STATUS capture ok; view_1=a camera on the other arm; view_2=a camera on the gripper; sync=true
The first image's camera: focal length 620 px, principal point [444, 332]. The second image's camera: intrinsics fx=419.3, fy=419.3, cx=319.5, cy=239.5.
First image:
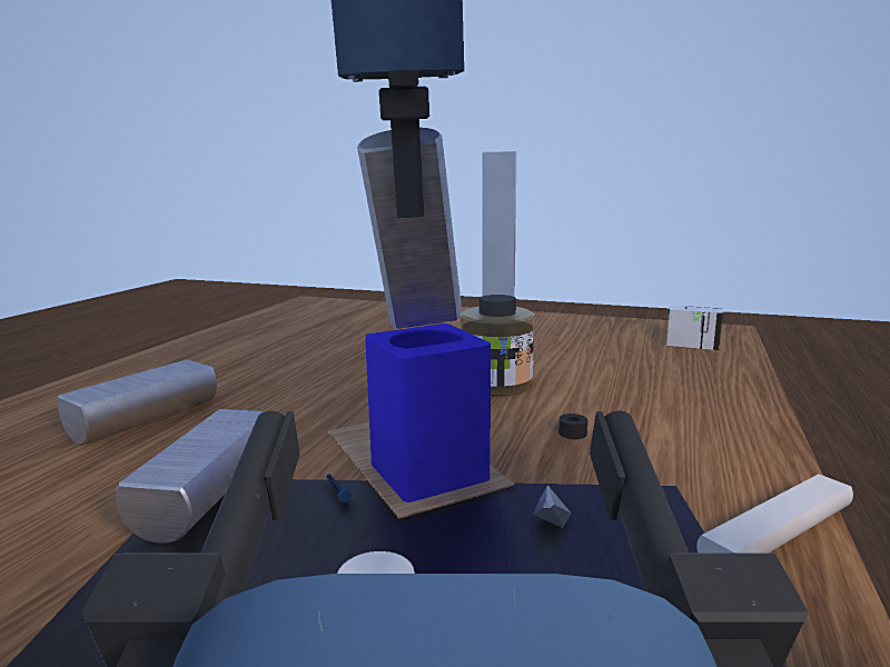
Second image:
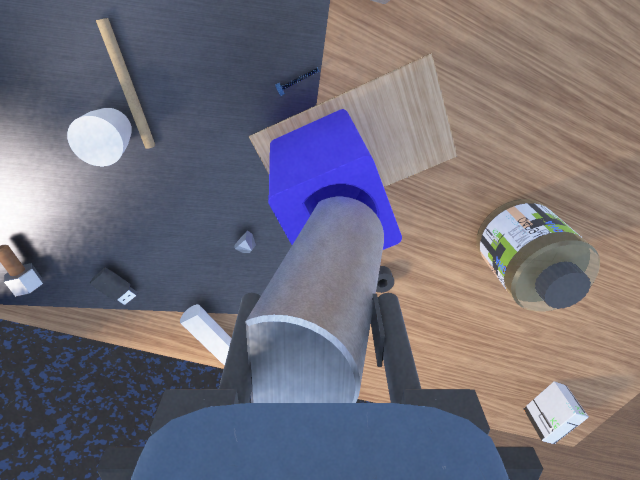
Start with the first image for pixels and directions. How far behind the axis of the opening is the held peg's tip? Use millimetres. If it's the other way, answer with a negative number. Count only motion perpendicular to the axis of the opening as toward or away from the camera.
0.0
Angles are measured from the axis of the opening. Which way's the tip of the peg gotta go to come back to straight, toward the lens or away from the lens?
Toward
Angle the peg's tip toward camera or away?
toward
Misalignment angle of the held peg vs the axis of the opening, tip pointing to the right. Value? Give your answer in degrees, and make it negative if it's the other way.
6
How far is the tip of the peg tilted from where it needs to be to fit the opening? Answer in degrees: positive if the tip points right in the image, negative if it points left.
+6°
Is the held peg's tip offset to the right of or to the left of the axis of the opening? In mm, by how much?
right, 0.1 mm
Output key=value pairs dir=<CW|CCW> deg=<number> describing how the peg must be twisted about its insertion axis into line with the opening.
dir=CCW deg=24
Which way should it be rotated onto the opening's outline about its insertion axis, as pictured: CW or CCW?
CCW
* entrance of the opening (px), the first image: [426, 338]
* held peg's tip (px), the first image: [425, 314]
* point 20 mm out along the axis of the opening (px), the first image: [425, 304]
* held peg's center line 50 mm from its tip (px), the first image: [413, 231]
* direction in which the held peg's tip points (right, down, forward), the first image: [0.11, 0.84, 0.54]
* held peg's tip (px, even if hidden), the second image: [342, 235]
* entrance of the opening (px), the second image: [338, 221]
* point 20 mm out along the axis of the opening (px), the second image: [343, 242]
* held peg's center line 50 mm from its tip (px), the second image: [321, 289]
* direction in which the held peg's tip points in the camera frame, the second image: [0.20, -0.41, 0.89]
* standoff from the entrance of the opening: 13.8 mm
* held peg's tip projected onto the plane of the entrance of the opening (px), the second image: [338, 221]
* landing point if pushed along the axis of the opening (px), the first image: [426, 338]
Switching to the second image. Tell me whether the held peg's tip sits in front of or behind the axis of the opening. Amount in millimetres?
behind, 0.1 mm
